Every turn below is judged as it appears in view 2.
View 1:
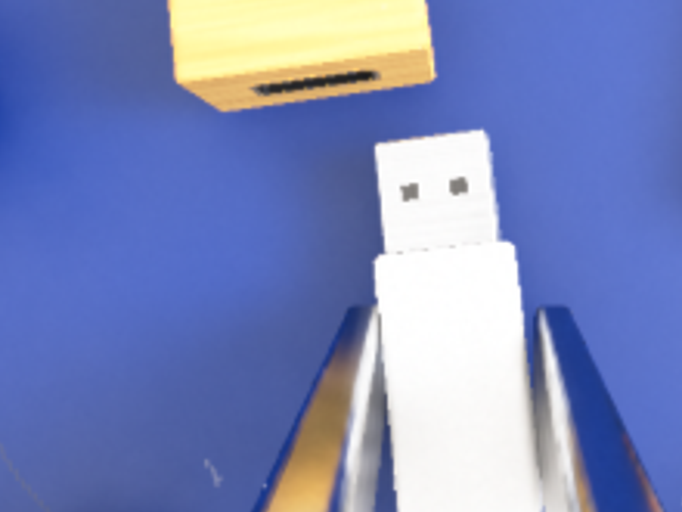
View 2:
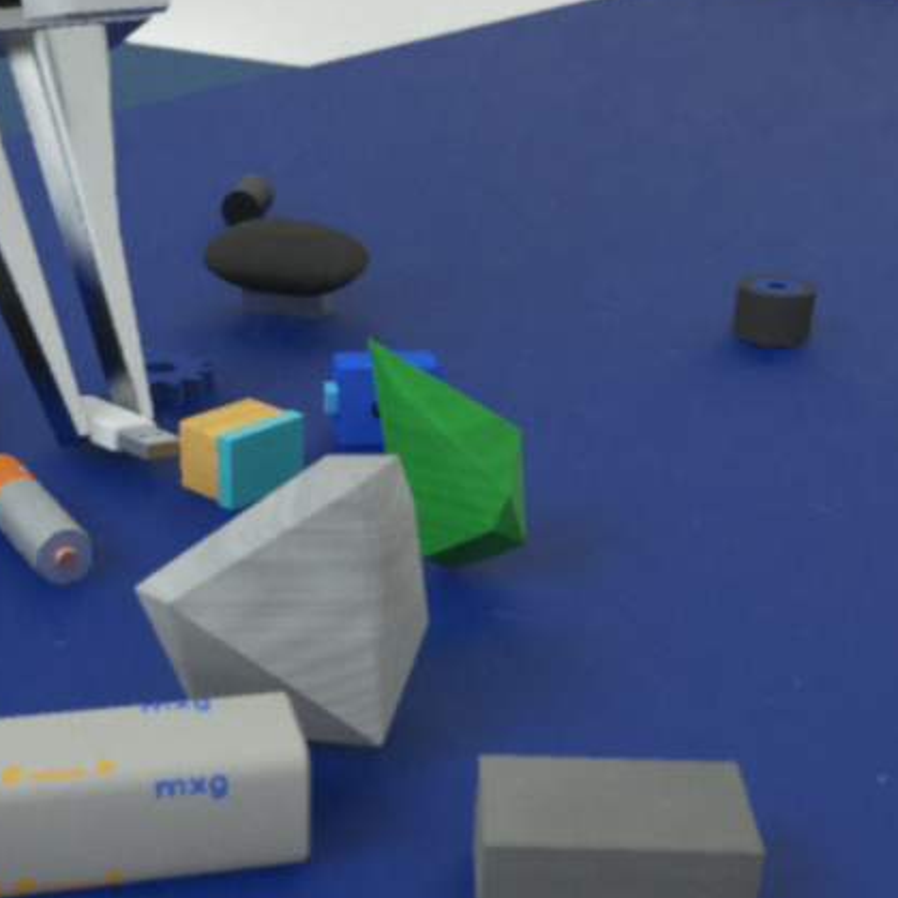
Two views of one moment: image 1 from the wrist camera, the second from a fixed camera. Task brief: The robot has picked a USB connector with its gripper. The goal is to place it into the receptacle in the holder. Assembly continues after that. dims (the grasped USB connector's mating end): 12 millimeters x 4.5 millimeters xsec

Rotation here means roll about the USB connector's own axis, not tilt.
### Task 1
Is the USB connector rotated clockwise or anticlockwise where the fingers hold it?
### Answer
Clockwise
